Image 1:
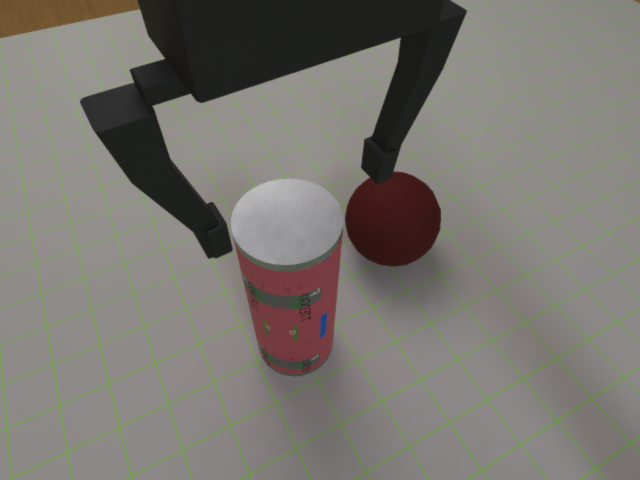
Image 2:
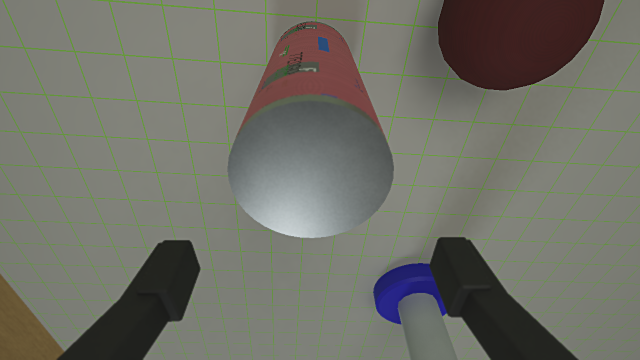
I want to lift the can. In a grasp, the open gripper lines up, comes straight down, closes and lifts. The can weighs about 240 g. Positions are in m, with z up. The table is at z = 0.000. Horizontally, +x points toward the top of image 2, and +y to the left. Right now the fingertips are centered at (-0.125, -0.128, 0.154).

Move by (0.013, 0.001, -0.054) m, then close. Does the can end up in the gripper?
Yes
